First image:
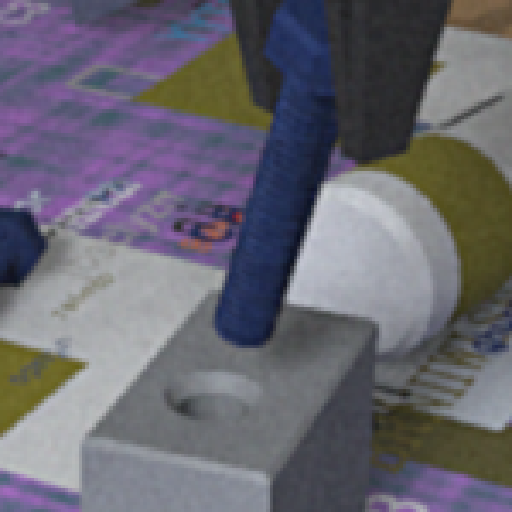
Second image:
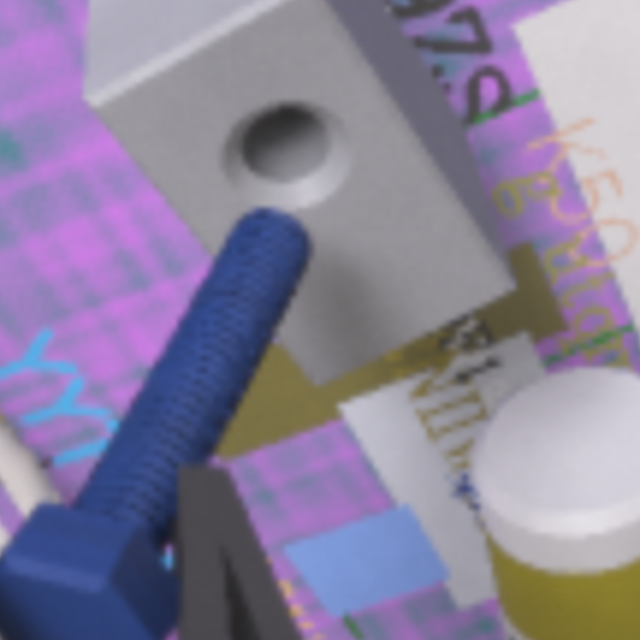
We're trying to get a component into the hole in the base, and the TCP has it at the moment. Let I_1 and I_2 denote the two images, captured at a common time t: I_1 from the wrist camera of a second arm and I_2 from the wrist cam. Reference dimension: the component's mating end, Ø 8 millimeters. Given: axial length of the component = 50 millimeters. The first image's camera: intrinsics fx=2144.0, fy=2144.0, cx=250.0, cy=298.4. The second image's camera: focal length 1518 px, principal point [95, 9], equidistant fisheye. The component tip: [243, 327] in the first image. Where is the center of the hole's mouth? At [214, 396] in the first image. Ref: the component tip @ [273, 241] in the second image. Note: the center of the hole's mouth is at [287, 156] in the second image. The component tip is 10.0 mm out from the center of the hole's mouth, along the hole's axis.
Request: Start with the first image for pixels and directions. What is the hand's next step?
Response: Swing the component's rear end 11° to the left and 18° further from the camera, pivoting on its tip. Shift the component 3 mm to the left. Then guide it straight in.
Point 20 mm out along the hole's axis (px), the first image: [218, 253]
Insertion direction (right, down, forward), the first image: [-0.03, 0.89, 0.45]
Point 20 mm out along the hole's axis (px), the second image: [307, 288]
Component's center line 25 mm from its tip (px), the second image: [183, 411]
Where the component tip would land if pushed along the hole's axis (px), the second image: [265, 179]
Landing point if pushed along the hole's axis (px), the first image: [240, 397]
